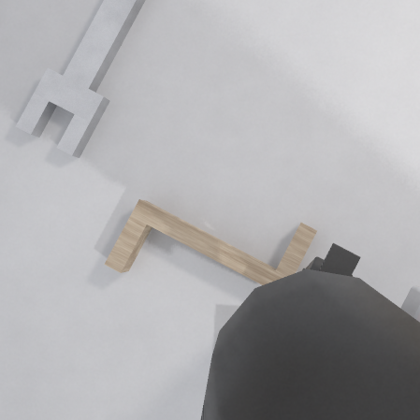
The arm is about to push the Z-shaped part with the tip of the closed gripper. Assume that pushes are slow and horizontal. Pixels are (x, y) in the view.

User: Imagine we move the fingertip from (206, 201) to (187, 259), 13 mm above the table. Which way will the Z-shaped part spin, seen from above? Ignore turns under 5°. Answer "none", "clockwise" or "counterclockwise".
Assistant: counterclockwise
